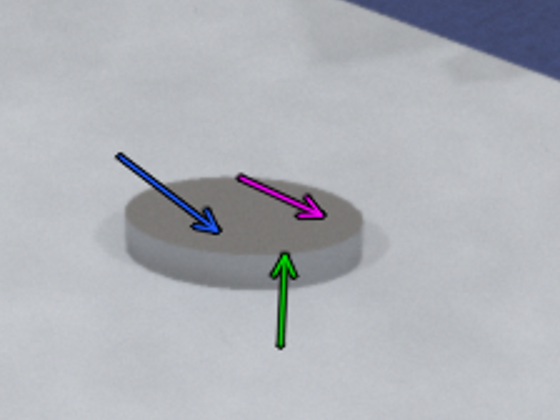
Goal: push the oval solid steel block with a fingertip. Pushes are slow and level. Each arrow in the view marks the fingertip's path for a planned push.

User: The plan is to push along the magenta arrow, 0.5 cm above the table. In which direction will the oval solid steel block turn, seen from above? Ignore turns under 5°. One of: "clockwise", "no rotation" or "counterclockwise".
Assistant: clockwise
